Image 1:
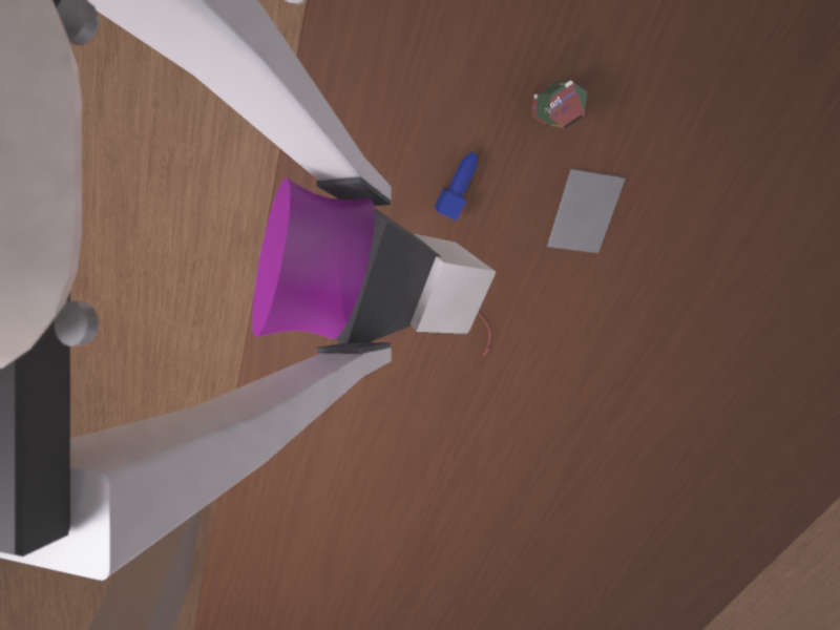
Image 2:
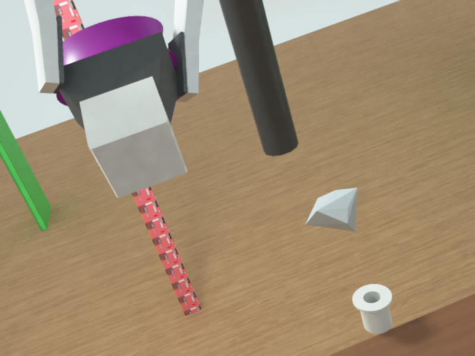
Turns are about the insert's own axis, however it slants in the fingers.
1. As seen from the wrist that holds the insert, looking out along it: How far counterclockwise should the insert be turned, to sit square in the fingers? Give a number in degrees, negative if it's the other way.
+31

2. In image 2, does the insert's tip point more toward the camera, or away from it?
Toward

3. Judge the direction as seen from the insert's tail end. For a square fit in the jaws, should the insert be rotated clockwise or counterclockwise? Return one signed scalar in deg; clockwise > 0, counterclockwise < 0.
-31

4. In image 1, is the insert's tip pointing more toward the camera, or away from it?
Away

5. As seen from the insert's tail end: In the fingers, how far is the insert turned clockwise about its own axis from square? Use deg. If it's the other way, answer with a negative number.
+31
